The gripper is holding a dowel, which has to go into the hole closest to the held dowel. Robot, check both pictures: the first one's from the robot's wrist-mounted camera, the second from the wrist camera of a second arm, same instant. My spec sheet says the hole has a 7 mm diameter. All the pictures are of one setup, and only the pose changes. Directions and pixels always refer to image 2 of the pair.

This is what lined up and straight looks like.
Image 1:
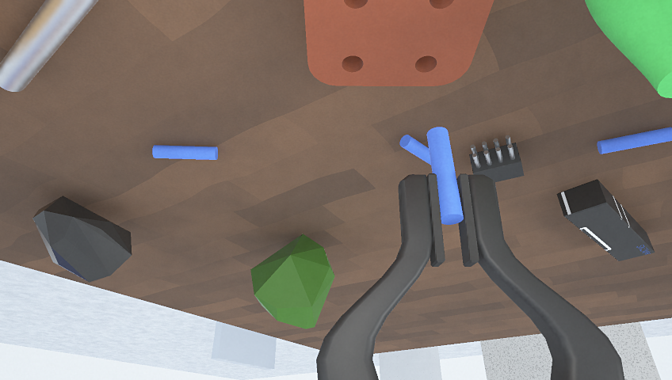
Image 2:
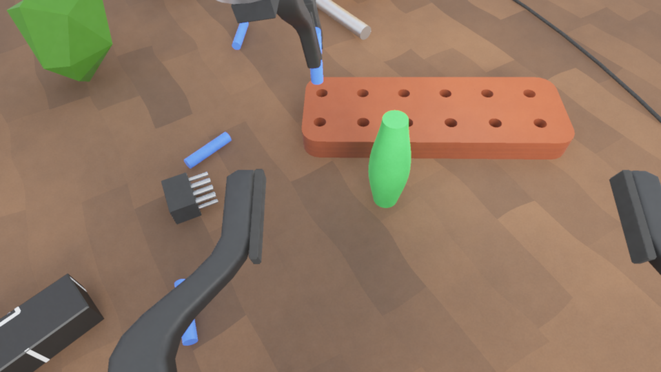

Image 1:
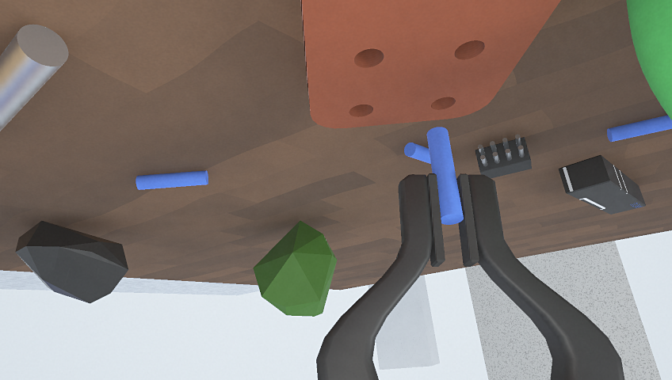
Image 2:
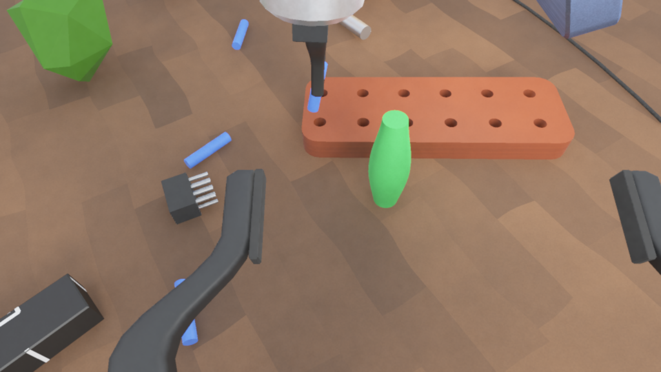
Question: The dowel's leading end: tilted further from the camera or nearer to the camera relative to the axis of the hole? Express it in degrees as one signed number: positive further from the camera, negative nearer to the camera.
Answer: -5
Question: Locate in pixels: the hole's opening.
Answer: (319, 122)

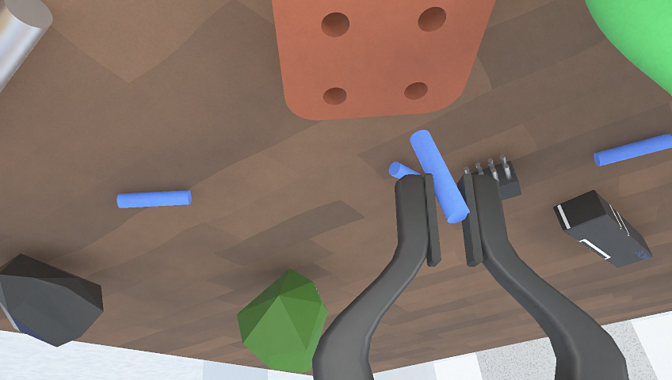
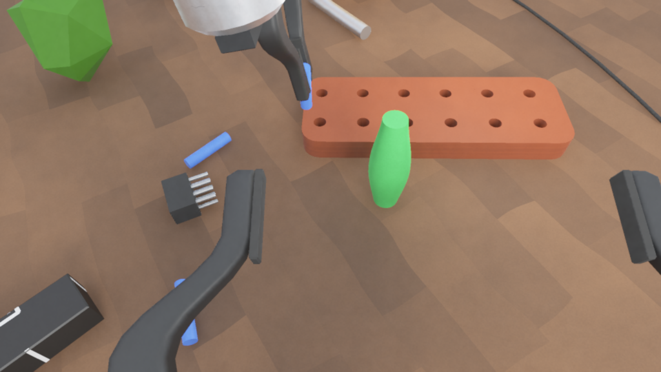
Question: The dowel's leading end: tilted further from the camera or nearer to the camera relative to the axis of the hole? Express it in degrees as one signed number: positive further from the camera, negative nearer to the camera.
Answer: 9
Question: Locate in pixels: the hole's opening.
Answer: (319, 122)

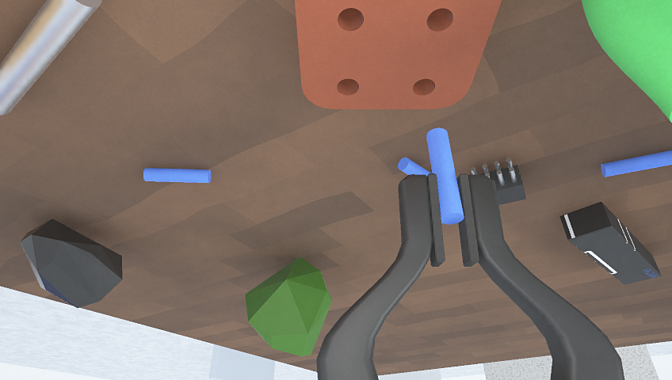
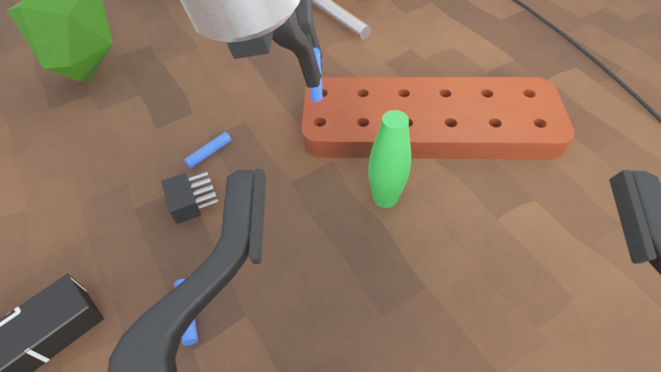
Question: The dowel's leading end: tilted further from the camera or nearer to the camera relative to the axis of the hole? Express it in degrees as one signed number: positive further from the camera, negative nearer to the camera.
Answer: 0
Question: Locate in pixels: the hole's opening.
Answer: (319, 122)
